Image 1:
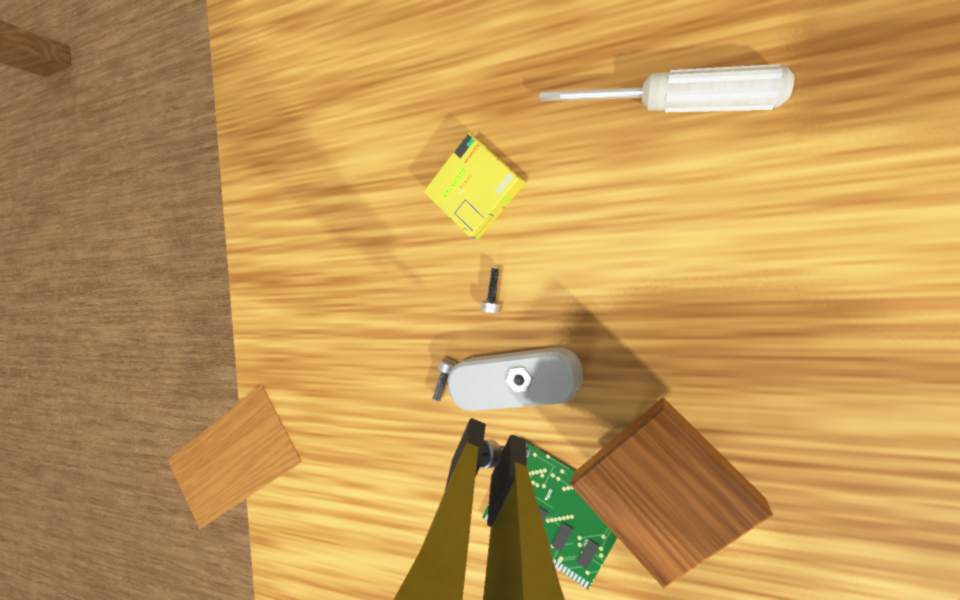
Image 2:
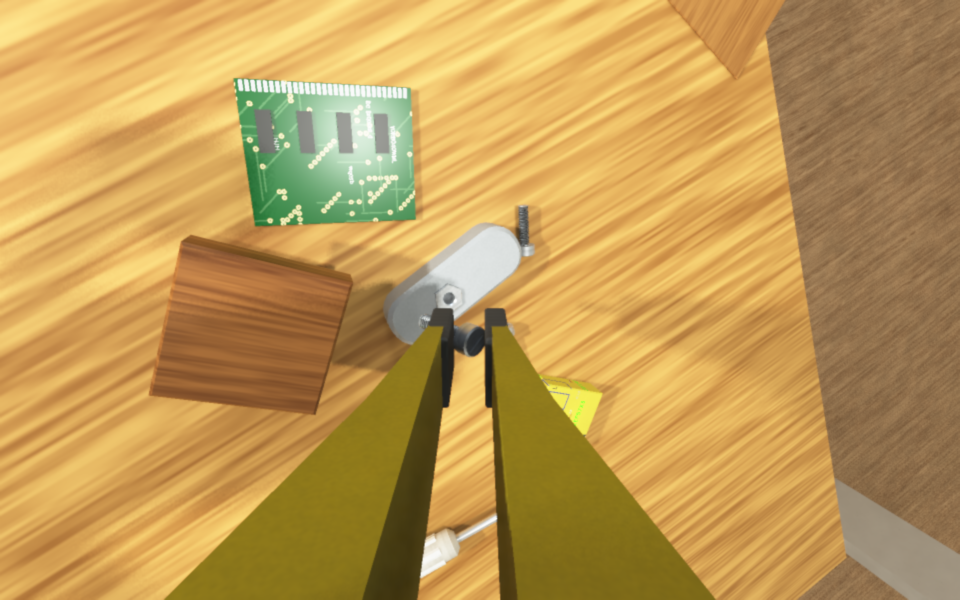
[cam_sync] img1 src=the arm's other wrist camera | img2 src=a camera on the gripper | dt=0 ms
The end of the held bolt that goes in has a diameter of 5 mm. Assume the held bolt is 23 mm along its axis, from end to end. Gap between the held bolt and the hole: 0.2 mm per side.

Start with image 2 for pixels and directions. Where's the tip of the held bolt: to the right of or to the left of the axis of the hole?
left
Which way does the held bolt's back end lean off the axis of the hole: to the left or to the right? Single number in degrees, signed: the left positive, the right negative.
-28
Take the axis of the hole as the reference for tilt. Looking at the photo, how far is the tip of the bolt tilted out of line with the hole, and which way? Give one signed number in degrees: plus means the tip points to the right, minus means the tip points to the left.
-28°
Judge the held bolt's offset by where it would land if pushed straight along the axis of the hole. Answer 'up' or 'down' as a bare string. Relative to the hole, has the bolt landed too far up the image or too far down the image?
up
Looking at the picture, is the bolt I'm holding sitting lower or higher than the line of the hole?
higher
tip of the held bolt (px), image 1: [525, 450]
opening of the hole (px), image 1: [518, 380]
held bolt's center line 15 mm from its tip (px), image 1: [497, 452]
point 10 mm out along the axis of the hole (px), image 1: [512, 385]
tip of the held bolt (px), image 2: [424, 321]
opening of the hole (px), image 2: [449, 299]
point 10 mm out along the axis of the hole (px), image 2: [456, 305]
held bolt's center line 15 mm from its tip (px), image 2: [456, 334]
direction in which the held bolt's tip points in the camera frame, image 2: [-0.74, -0.24, 0.63]
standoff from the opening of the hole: 43.7 mm
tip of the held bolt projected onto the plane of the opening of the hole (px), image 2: [399, 285]
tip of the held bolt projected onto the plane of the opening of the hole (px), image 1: [551, 416]
